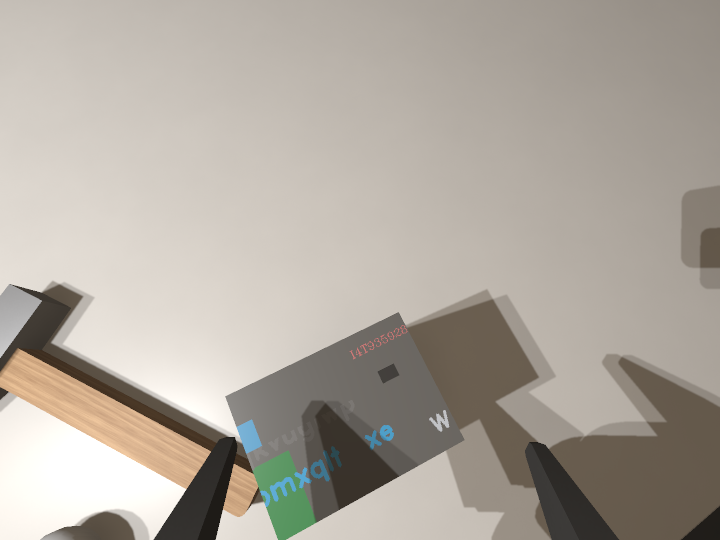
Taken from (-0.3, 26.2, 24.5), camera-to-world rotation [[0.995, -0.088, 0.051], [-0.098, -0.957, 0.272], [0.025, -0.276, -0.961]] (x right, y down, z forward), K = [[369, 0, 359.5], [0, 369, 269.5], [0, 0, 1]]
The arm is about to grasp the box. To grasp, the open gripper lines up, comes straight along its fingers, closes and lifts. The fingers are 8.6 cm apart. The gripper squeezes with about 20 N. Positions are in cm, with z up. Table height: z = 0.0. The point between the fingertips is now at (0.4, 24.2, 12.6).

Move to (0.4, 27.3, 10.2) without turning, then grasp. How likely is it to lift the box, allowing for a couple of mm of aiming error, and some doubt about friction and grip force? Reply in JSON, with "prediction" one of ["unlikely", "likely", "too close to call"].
{"prediction": "unlikely"}
